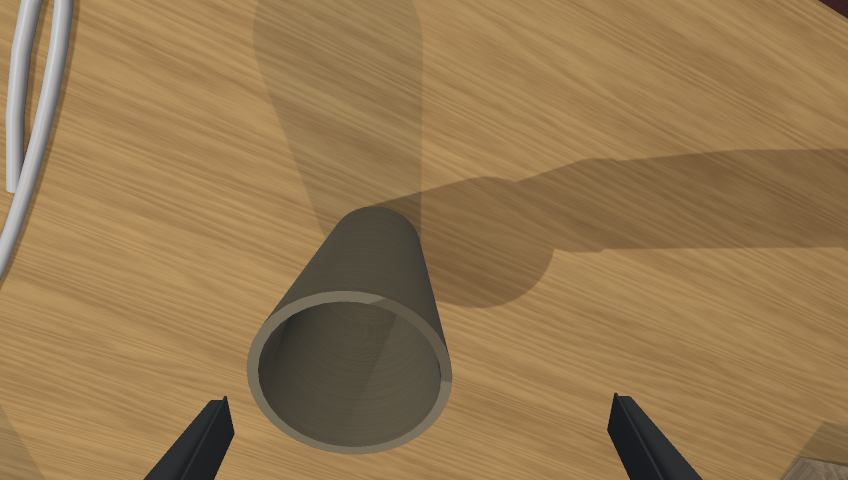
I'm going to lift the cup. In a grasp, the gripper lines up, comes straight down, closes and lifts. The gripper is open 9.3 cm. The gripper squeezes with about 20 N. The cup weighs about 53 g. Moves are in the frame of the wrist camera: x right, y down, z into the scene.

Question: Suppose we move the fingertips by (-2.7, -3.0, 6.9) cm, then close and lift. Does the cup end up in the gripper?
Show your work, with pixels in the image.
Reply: Open fingertips: (233, 272) and (473, 270)
Their height above the table: 5.0 cm
Way in: clear.
The fingers overlap it by 4.7 cm from their tips.
Width at the pads: 5.9 cm
Once gripped, the pads press on it about 10° from head-on.
Weight: about 53 g
Center of mass: (366, 297), 1.4 cm horizontally from the middle of where it's gripped
The pads can hold that.
Answer: Yes
